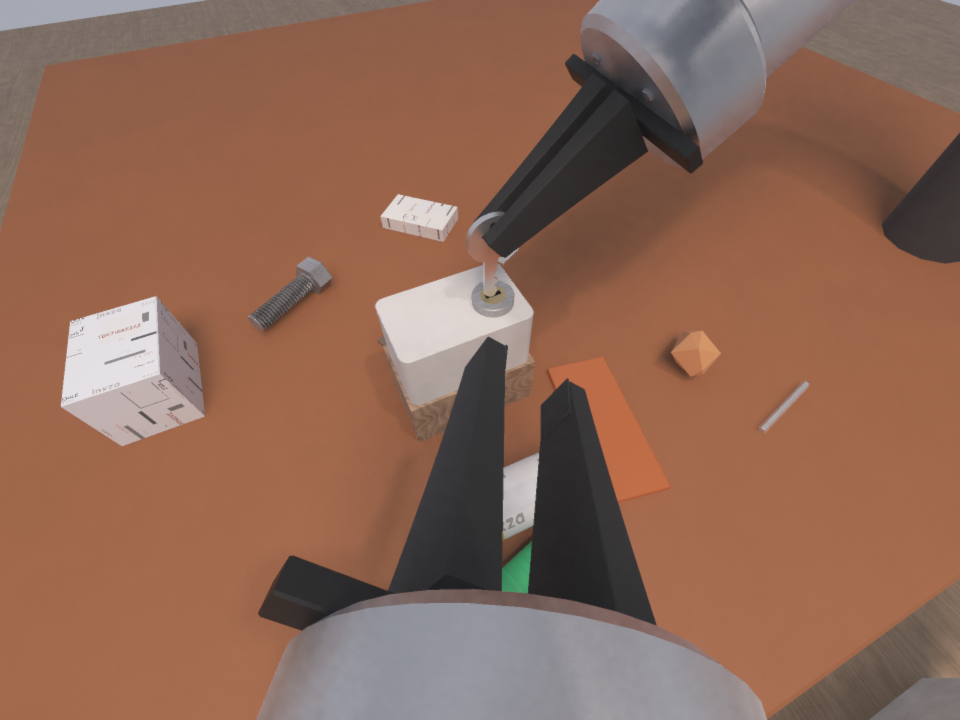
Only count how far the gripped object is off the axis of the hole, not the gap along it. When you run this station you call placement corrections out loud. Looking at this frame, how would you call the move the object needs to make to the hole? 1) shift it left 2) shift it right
2
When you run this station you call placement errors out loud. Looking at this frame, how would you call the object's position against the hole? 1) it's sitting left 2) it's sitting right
1
